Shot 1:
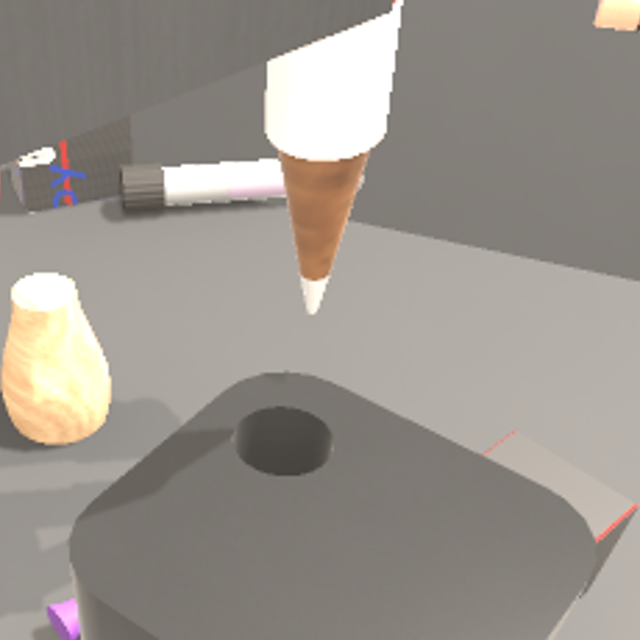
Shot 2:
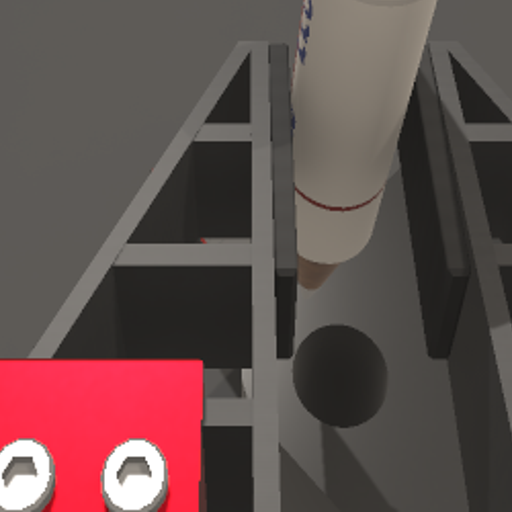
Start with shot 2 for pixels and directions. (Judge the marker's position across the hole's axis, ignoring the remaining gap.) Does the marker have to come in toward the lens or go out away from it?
in
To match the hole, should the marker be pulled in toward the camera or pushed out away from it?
Pulled in
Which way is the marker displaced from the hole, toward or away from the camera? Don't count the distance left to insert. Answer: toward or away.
away
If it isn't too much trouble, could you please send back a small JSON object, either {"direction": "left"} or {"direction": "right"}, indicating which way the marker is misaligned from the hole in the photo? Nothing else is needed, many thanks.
{"direction": "left"}
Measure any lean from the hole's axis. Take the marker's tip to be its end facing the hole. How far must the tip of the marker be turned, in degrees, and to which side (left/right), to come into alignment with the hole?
4 degrees, right
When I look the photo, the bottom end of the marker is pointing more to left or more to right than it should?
left
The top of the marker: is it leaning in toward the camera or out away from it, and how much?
In toward the camera, 4 degrees
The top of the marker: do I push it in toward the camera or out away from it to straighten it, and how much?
Out away from the camera, 4 degrees
